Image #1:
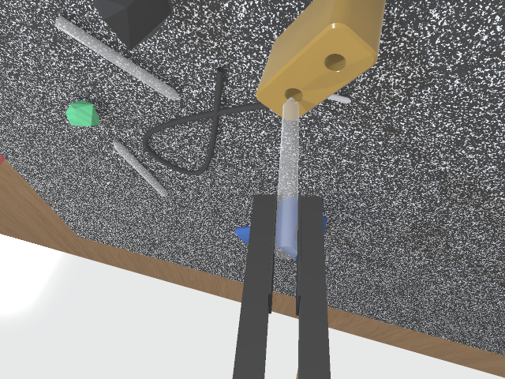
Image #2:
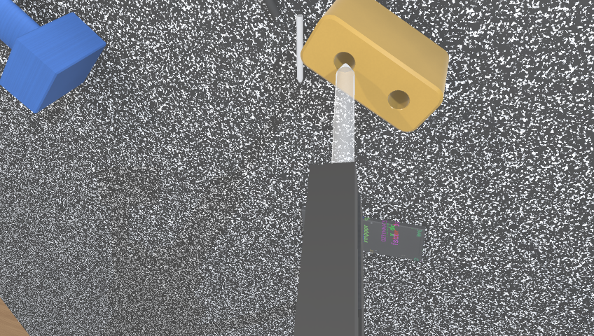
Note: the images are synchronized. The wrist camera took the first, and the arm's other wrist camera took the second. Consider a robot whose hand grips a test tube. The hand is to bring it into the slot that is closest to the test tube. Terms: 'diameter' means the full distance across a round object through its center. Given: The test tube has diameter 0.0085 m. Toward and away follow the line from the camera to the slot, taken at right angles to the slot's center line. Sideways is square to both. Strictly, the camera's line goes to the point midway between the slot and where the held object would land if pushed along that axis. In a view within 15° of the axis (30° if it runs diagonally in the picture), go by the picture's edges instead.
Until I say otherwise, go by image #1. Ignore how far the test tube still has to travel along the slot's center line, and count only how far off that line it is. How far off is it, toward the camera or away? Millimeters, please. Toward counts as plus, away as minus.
+1.6 mm

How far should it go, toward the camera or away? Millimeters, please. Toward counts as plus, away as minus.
-1.6 mm

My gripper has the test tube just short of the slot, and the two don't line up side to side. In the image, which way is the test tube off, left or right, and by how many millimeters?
Left, 0.9 mm

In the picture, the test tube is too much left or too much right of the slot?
Too much left

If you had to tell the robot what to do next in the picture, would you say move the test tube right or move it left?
I'd say move it right.

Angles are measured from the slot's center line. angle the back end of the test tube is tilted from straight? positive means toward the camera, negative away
+14°

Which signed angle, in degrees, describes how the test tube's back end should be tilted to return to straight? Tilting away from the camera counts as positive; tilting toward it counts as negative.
+14°

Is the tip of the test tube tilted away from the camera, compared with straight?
Yes

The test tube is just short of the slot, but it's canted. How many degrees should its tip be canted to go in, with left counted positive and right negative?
-8°
